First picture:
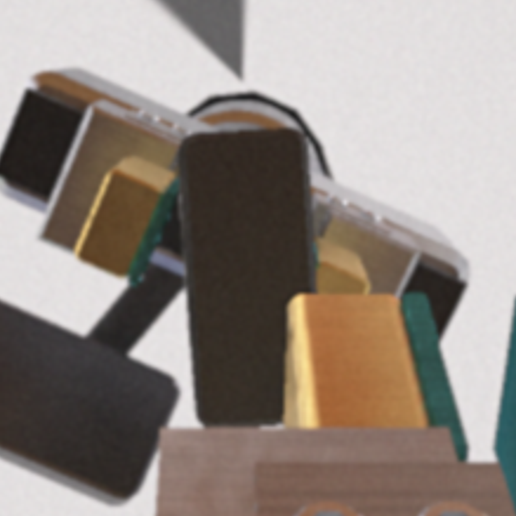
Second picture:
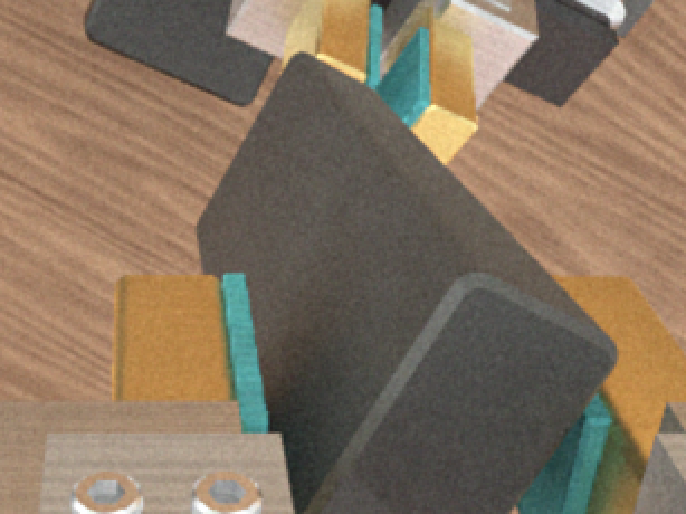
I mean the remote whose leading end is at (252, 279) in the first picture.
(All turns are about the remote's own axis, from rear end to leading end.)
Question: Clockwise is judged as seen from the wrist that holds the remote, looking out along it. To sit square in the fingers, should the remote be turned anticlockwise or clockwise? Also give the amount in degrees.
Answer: anticlockwise, 27°

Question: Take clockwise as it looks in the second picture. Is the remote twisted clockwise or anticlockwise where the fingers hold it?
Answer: clockwise

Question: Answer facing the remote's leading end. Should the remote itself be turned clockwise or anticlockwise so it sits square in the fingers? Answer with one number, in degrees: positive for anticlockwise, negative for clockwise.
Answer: -27

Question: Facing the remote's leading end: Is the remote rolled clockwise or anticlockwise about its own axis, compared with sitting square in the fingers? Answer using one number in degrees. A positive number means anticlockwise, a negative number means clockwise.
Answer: 27
